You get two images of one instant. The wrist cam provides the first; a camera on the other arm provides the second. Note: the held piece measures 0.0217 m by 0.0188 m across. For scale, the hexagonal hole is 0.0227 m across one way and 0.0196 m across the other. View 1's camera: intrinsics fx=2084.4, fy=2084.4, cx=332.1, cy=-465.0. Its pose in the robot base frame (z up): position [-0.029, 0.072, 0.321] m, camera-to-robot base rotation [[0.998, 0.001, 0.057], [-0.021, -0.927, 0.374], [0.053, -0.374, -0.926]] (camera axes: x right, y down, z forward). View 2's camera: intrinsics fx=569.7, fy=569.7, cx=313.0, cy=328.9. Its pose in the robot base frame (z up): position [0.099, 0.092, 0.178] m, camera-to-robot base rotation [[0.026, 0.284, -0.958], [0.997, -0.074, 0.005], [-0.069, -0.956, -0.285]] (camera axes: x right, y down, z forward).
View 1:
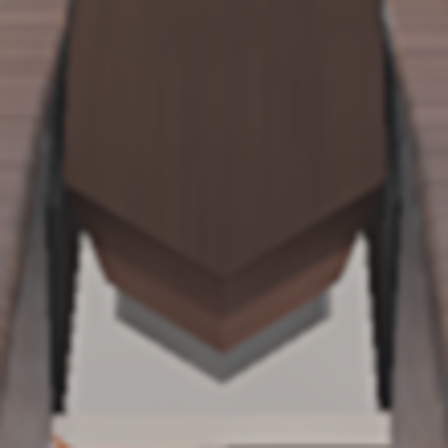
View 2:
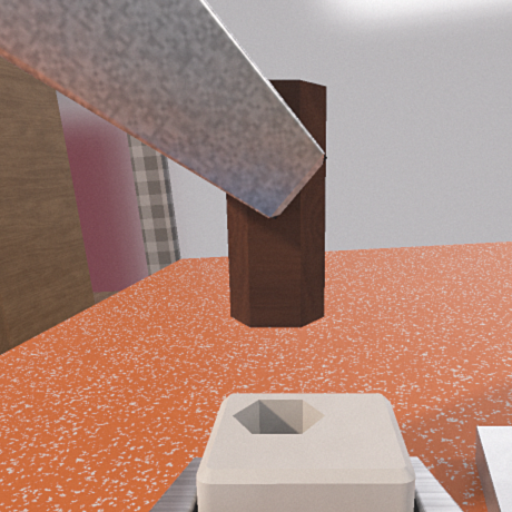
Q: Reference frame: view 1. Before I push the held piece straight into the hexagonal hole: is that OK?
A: Yes. It's lined up and straight, so push it straight in.
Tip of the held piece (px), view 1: [224, 211]
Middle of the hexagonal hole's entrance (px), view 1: [223, 252]
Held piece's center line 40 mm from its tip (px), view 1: [225, 117]
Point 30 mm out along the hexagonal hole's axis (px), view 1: [224, 202]
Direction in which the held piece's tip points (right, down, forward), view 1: [-0.05, 0.44, 0.90]
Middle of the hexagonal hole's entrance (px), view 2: [278, 415]
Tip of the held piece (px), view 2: [277, 316]
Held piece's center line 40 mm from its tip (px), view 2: [275, 134]
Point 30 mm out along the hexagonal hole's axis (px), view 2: [277, 295]
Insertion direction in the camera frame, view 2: [0.00, 0.96, 0.28]
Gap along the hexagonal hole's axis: 25.0 mm
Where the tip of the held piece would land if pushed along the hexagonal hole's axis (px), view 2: [278, 415]
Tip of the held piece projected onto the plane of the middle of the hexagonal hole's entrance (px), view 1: [223, 252]
